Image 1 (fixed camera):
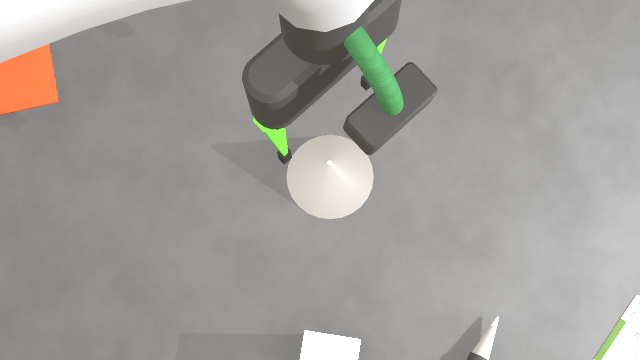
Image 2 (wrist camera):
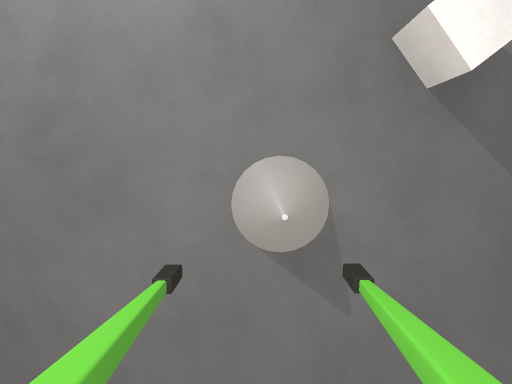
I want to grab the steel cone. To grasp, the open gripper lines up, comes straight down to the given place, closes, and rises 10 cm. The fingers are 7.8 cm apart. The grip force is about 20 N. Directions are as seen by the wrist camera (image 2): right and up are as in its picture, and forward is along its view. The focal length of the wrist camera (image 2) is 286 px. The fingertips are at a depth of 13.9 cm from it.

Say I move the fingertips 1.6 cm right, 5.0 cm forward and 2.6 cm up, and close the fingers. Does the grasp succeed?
No

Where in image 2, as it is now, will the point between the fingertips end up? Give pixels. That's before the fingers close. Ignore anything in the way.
(284, 210)
